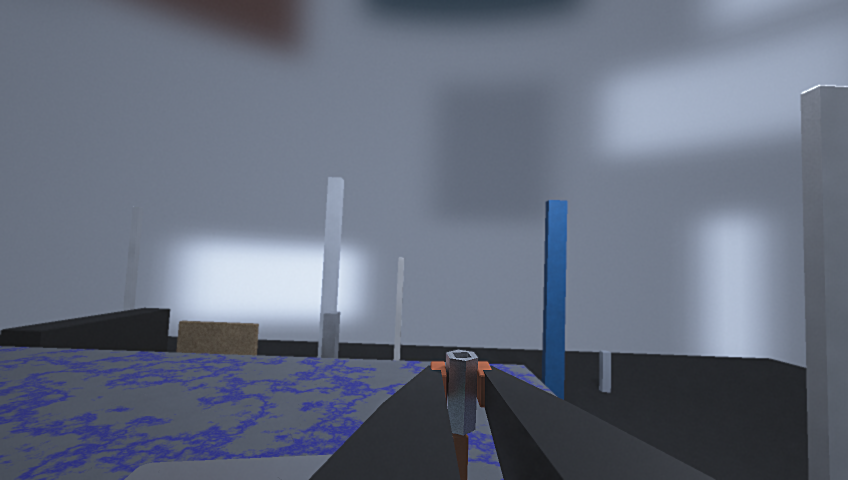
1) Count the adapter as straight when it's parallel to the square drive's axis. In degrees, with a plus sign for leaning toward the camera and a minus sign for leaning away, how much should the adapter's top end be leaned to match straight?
-6°
